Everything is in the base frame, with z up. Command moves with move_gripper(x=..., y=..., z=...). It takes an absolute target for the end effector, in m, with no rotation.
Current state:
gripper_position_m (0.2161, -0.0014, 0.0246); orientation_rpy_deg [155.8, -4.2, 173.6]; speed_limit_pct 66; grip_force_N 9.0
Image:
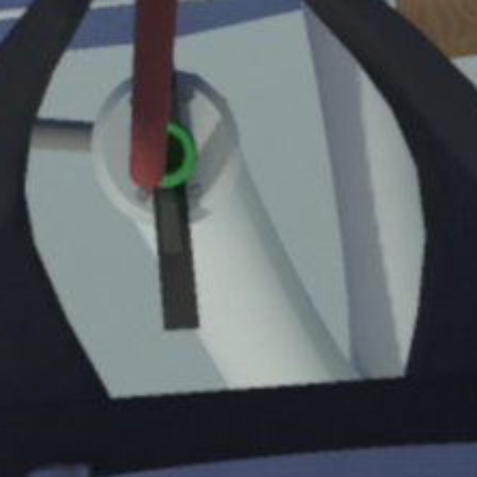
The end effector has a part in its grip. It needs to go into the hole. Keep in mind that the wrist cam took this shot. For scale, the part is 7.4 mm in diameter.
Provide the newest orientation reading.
[155.8, -4.2, 173.6]
